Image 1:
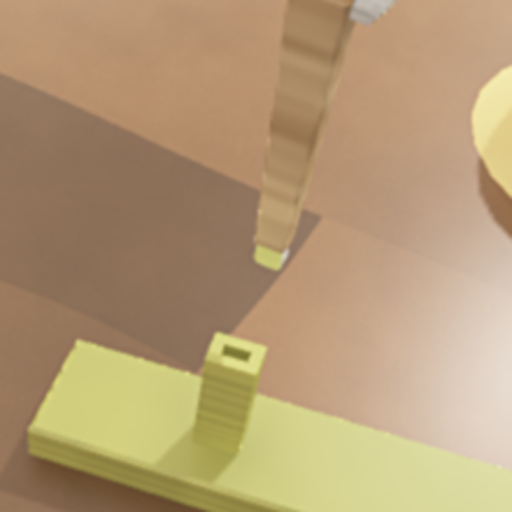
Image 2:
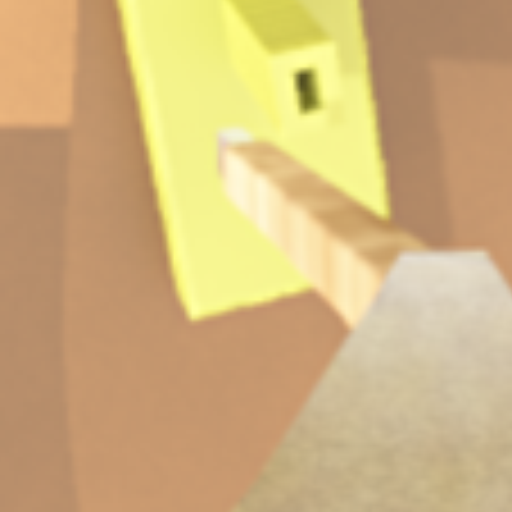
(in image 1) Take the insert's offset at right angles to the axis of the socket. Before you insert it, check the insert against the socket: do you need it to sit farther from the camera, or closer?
Closer
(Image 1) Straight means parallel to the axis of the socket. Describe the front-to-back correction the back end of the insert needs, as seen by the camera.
Leaning away from the camera
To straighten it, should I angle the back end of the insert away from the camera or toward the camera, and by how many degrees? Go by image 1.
Away from the camera, 8 degrees
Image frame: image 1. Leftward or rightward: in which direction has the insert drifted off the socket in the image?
Rightward
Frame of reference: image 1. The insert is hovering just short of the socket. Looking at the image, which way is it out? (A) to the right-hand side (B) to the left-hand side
A
